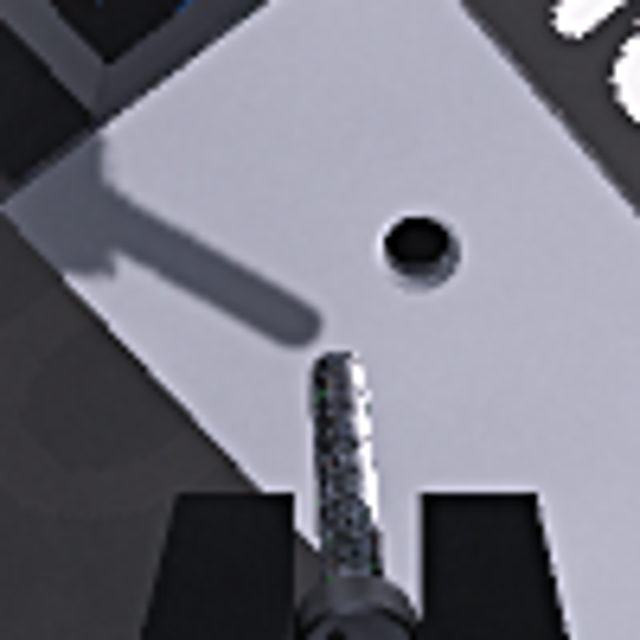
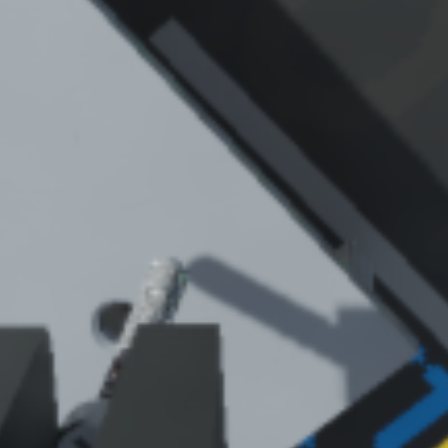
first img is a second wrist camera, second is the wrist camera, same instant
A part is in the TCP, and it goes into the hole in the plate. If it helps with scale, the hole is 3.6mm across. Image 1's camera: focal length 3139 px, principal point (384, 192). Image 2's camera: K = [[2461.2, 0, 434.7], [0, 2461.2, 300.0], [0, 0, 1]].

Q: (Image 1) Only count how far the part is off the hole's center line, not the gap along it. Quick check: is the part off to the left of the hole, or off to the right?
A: It's off to the left.
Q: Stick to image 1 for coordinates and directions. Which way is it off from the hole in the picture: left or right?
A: Left
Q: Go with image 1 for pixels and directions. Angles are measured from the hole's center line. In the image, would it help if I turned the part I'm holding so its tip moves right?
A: Yes
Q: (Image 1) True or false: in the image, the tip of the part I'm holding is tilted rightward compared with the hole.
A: False
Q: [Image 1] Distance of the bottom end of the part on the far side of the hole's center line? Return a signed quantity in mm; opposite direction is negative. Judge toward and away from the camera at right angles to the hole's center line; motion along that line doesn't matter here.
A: +6
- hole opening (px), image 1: (417, 251)
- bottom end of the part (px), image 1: (336, 374)
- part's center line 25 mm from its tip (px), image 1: (355, 628)
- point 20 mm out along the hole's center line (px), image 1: (421, 432)
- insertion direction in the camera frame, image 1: [0.00, -0.41, 0.91]
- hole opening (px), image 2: (122, 326)
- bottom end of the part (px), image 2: (168, 274)
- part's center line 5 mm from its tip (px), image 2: (157, 303)
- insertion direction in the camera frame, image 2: [0.02, -0.43, 0.90]
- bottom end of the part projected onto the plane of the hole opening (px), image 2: (173, 256)
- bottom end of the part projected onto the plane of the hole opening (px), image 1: (337, 347)
